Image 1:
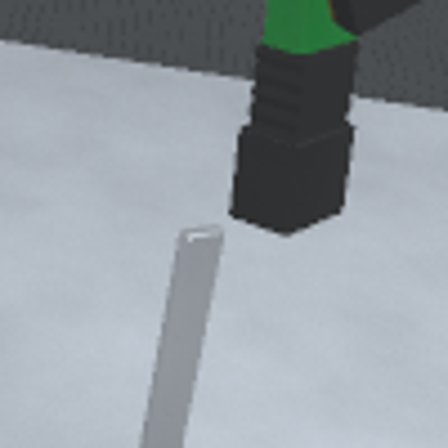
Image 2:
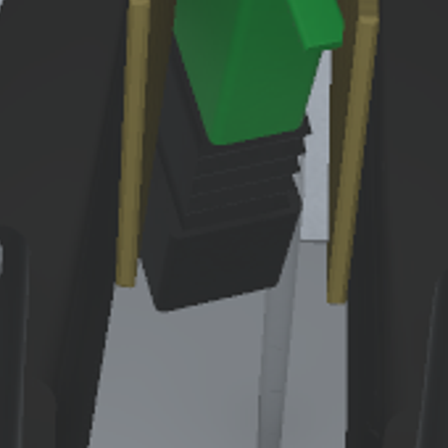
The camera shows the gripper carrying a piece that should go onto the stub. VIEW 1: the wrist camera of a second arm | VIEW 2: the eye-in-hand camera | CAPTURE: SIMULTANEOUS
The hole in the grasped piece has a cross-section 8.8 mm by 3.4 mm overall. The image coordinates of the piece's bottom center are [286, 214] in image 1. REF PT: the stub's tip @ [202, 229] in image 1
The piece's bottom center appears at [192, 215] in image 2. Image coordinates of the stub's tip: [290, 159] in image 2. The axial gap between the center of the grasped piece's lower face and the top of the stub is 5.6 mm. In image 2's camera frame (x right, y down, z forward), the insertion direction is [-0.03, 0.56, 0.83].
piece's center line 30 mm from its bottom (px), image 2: [232, 33]
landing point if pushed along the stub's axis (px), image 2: [192, 244]
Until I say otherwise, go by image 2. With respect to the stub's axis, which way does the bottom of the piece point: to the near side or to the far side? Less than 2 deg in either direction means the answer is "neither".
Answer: neither
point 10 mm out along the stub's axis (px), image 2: [294, 105]
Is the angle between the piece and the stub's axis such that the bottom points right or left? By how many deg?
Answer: left, 6 deg
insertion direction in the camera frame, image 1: [-0.16, 0.87, 0.47]
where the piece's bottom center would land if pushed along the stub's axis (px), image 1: [279, 247]
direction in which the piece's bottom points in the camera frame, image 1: [-0.10, 0.91, 0.41]
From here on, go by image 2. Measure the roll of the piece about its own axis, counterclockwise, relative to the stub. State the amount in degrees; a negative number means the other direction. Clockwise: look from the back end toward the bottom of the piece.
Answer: 19
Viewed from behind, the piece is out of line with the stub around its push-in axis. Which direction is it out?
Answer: Counterclockwise
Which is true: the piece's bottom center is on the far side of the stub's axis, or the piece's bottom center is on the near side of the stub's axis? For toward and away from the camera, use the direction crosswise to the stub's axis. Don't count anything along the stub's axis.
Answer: near side
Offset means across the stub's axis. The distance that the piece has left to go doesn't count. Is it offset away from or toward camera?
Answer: Toward
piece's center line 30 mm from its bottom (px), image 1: [311, 25]
